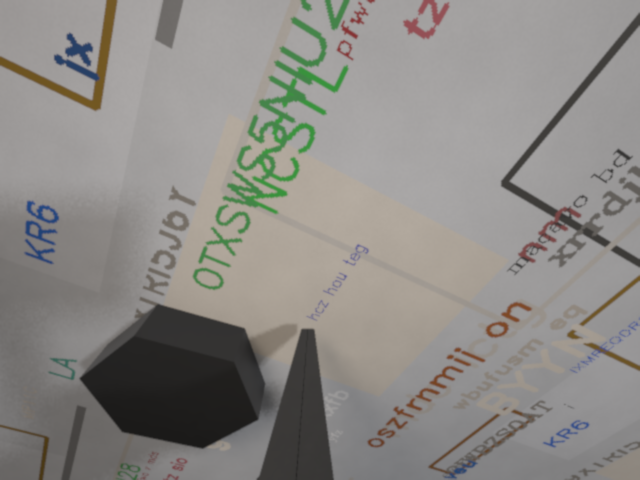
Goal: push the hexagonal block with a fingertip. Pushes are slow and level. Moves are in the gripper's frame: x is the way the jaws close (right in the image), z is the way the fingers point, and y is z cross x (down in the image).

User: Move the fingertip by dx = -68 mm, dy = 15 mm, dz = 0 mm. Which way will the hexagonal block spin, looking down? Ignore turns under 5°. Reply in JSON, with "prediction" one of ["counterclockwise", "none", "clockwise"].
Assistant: {"prediction": "counterclockwise"}

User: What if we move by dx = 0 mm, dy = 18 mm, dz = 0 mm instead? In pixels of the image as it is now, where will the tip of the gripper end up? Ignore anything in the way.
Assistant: [309, 360]
